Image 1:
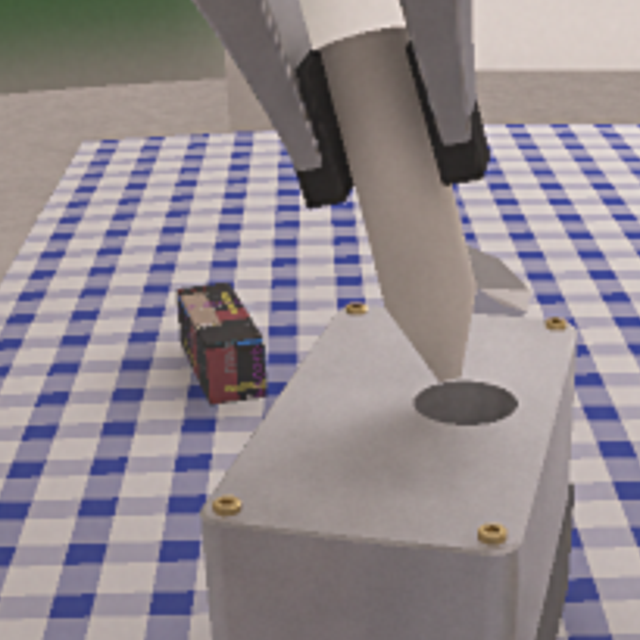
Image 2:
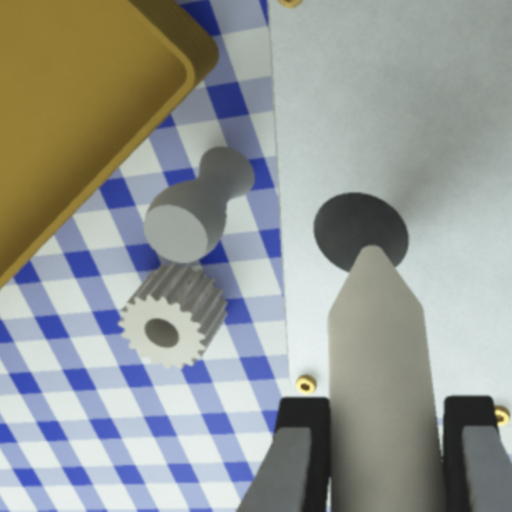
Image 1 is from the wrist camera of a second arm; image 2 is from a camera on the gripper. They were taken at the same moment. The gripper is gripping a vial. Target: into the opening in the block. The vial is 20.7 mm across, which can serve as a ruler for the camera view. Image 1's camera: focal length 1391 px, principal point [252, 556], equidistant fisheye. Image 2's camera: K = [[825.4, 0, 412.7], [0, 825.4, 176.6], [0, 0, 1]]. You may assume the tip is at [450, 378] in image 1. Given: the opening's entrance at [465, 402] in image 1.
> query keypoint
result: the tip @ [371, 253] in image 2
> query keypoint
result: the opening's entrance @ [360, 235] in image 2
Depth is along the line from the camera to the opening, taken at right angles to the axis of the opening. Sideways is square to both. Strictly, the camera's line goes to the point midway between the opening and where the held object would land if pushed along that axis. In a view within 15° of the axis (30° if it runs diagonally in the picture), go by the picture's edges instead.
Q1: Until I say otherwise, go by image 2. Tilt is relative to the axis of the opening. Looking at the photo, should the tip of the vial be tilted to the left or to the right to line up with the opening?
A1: To the right.

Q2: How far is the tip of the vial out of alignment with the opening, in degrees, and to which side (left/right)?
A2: 20 degrees, left

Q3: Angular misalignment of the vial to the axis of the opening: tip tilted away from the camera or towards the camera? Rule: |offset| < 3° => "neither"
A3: towards
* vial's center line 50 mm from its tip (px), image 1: [396, 158]
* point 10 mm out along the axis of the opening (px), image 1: [466, 361]
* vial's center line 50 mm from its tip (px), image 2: [385, 452]
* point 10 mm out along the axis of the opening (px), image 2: [349, 258]
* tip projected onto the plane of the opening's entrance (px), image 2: [376, 241]
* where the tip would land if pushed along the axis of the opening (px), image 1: [449, 398]

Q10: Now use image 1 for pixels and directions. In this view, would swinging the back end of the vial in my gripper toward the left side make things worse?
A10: Yes
